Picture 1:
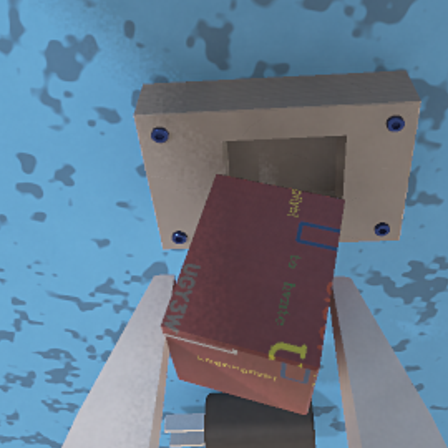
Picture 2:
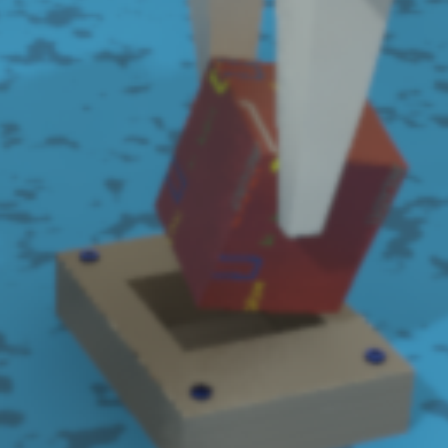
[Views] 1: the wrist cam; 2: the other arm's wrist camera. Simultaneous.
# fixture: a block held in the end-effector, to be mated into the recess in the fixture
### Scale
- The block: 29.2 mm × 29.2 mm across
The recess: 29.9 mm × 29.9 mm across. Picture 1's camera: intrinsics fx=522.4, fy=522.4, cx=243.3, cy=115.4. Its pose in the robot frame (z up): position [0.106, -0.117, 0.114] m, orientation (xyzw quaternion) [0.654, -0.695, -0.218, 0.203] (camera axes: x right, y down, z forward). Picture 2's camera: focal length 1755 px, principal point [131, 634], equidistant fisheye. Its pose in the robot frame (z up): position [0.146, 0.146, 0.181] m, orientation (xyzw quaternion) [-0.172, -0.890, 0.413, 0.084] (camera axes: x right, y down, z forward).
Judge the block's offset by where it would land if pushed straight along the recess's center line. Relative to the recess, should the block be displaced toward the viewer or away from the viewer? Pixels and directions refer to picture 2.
Away from the viewer
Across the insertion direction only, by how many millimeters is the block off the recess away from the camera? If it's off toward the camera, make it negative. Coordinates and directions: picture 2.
-1.1 mm
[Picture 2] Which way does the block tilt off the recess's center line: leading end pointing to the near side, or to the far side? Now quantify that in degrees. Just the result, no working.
Far side, 9.0°
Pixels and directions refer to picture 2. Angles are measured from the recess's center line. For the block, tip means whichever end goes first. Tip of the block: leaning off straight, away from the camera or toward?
Away
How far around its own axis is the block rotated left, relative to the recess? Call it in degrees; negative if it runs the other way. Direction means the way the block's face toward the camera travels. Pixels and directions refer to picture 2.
4.2
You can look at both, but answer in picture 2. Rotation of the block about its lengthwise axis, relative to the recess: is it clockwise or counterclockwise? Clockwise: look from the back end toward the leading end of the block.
Clockwise
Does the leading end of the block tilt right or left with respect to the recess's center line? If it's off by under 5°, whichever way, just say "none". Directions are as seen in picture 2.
Left
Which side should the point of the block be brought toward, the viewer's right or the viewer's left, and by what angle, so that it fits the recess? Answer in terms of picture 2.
The viewer's right, 16.7°
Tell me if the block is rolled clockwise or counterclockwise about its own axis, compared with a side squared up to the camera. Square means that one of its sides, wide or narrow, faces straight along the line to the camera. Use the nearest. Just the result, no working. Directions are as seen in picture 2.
Counterclockwise
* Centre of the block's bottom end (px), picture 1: [277, 220]
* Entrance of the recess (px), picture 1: [285, 185]
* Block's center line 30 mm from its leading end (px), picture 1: [247, 342]
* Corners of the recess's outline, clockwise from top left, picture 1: [221, 141], [346, 135], [341, 223], [231, 228]
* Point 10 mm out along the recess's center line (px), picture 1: [287, 213]
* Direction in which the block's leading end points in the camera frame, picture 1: [0.25, -0.71, 0.66]
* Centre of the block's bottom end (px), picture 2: [244, 261]
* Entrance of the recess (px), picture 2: [224, 301]
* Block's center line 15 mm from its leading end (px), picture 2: [270, 200]
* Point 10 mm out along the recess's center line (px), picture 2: [226, 256]
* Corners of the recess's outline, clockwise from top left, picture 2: [124, 280], [260, 255], [328, 324], [184, 352]
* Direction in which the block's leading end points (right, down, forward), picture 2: [-0.28, 0.61, 0.74]
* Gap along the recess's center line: 9.7 mm
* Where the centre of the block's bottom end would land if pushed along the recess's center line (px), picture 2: [241, 305]
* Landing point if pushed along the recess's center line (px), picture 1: [275, 192]
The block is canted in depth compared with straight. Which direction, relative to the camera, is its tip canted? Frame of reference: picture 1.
Toward the camera
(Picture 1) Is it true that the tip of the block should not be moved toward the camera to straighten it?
Yes
